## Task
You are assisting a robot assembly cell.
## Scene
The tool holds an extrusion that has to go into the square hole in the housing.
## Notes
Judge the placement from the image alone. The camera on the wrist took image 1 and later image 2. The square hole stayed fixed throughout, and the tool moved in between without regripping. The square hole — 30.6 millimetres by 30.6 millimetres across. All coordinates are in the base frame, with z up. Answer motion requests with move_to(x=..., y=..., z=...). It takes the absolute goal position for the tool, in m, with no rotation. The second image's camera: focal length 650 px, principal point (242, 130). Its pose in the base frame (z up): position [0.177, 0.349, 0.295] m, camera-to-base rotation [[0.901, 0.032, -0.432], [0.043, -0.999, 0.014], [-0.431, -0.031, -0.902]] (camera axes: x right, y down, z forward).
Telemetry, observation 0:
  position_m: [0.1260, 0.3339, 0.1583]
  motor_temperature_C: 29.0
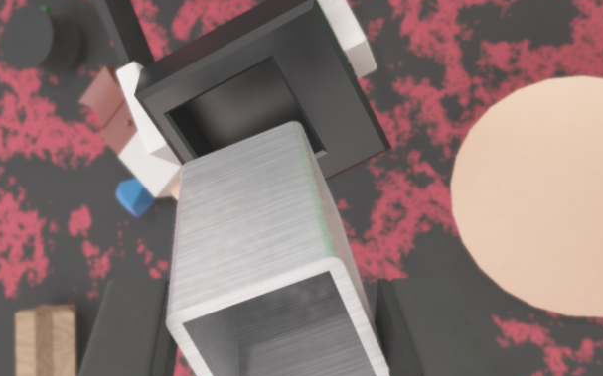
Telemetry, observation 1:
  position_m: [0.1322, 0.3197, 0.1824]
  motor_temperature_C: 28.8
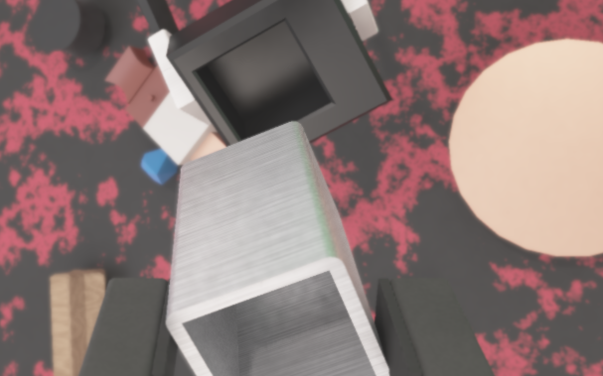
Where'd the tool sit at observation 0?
[0.1260, 0.3339, 0.1583]

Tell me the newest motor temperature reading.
28.8 C

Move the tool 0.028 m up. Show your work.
Now at [0.1322, 0.3197, 0.1824]
Move by [0.0000, 0.0000, 0.0280]
x: 0.1322 + 0.0000 = 0.1322
y: 0.3197 + 0.0000 = 0.3197
z: 0.1824 + 0.0280 = 0.2104
So: move_to(x=0.1322, y=0.3197, z=0.2104)
